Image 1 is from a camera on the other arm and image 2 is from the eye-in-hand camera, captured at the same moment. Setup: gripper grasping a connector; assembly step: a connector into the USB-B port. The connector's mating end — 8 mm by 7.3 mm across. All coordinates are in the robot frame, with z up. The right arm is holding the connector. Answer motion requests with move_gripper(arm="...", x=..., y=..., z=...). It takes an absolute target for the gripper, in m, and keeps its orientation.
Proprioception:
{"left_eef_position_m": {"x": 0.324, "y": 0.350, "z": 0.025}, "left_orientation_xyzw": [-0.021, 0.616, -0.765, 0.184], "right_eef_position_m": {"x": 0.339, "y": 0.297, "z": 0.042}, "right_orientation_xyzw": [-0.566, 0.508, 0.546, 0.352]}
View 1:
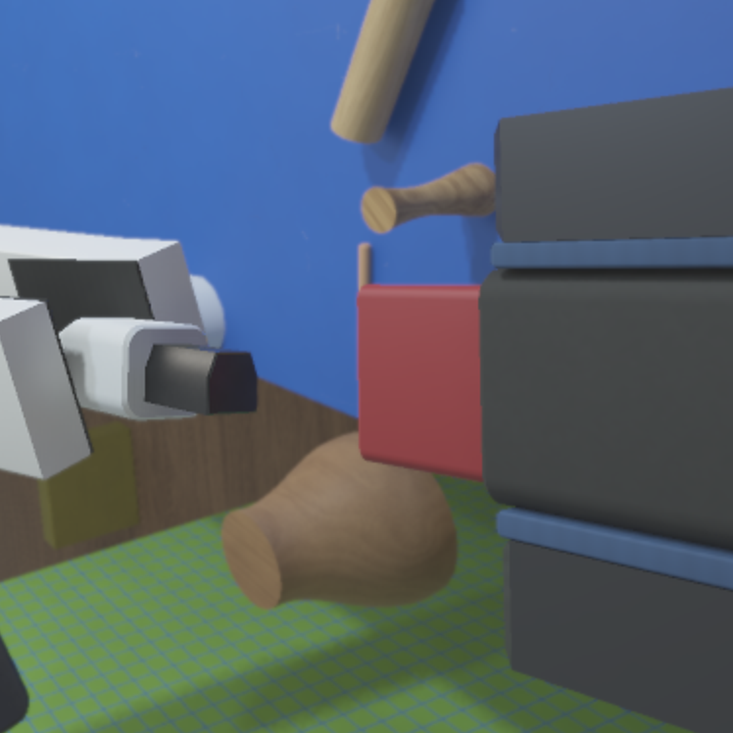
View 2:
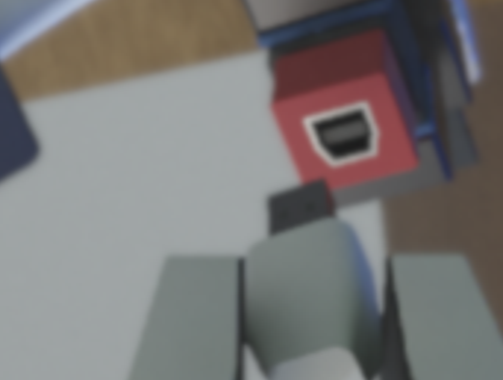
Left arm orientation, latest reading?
[-0.021, 0.616, -0.765, 0.184]
